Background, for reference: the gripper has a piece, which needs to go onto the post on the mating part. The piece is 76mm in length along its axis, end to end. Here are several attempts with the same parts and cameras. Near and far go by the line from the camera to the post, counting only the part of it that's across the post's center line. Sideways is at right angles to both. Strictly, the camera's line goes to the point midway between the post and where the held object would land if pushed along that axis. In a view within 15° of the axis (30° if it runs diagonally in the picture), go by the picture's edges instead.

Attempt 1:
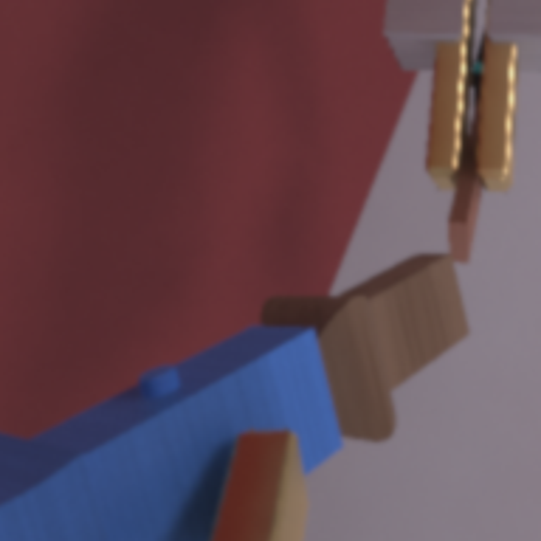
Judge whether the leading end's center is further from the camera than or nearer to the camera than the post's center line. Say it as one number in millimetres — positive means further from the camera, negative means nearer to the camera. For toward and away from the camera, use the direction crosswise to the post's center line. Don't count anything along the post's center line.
-3.6
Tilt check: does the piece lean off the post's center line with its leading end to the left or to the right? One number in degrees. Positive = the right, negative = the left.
+30
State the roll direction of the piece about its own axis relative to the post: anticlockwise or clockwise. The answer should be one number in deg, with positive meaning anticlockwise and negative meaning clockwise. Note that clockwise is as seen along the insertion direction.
+19
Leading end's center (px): (442, 293)
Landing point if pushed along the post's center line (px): (456, 227)

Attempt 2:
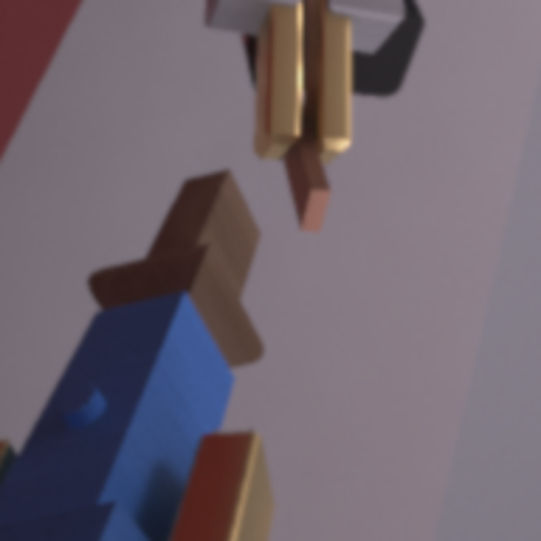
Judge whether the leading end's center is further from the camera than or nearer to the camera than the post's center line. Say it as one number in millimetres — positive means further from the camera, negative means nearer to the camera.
-8.0
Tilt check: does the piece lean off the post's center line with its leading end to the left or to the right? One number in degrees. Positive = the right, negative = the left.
+16
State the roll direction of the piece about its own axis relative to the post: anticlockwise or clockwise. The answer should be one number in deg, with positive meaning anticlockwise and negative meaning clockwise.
+32
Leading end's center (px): (223, 207)
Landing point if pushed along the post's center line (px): (222, 195)

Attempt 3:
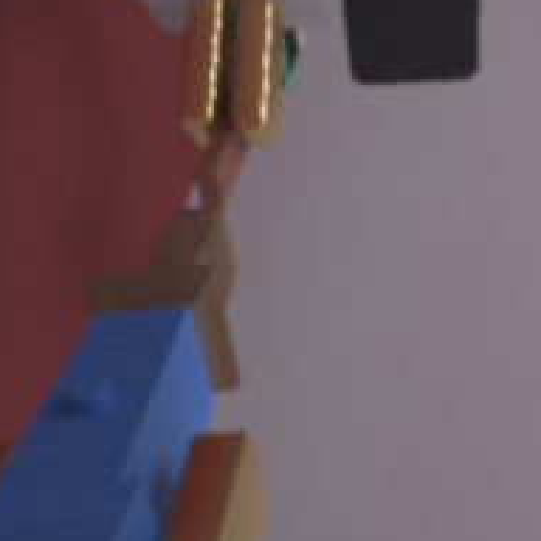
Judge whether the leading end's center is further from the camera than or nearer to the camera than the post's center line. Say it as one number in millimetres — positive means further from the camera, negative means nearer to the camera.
+3.6
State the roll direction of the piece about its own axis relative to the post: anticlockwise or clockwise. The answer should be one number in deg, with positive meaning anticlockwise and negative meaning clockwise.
+4
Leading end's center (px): (206, 242)
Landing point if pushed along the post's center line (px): (218, 211)

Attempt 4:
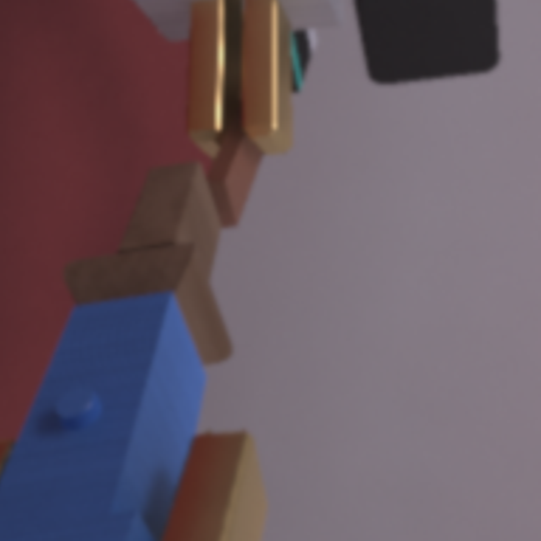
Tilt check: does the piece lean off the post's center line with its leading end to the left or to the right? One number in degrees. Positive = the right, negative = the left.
-5
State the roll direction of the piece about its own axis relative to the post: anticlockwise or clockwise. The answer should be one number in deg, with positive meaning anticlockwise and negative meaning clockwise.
+1
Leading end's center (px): (187, 198)
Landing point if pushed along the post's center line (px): (189, 193)

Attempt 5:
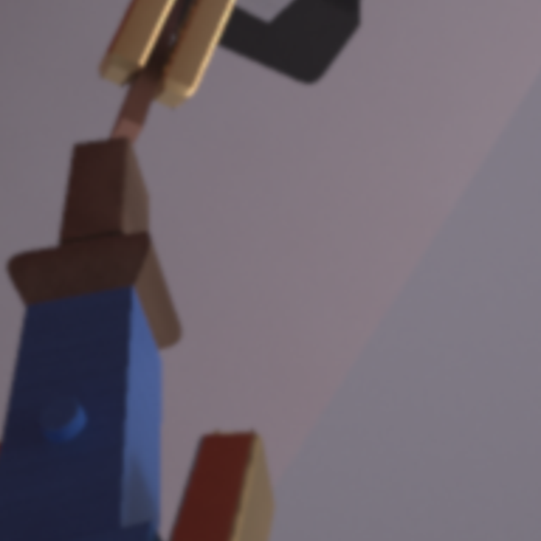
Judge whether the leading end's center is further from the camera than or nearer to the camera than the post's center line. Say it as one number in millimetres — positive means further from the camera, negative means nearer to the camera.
-3.5
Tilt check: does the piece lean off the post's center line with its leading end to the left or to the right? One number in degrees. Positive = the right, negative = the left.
-8
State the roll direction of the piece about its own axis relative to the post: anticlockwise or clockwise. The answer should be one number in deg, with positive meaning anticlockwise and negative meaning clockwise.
+35
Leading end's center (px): (113, 172)
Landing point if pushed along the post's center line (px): (129, 127)

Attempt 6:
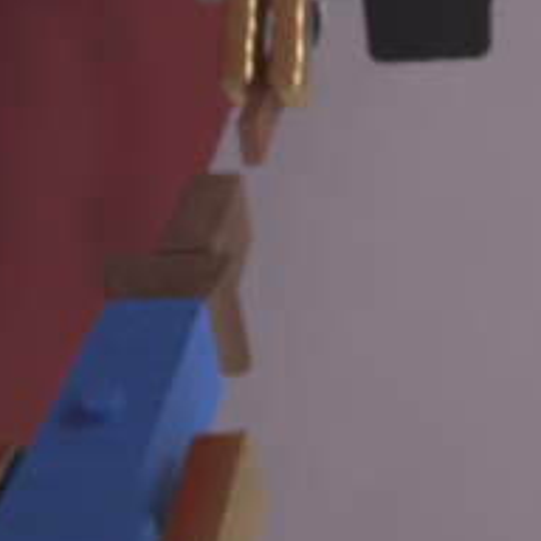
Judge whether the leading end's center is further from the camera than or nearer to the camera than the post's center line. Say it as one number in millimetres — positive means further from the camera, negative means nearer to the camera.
0.0
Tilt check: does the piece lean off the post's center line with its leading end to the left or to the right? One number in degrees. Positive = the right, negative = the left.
0
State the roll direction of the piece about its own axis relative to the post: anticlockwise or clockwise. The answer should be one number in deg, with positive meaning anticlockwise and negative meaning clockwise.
0
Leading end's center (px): (223, 207)
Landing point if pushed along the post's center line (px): (249, 144)

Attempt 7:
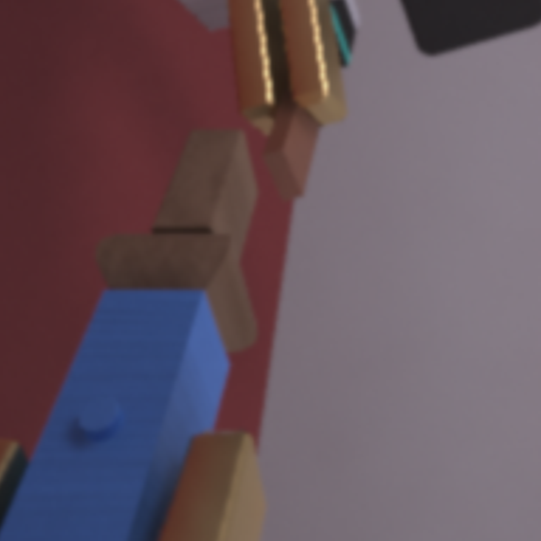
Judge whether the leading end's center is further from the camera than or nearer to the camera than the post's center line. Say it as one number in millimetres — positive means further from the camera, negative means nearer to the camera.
0.0
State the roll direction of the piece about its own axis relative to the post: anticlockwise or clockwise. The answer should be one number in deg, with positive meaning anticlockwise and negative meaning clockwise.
-14
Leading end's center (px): (225, 162)
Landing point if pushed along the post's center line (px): (227, 157)

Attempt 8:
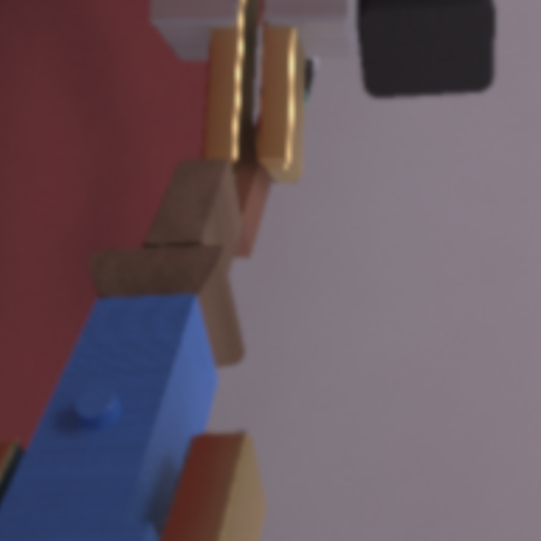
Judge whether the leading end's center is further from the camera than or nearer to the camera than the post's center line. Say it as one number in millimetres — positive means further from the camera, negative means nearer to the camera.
-9.1
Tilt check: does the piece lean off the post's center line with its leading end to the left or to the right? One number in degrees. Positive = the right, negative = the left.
-1
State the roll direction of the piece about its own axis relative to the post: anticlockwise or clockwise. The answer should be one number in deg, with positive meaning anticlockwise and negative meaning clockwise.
0
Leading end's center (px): (211, 193)
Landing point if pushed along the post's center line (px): (214, 187)
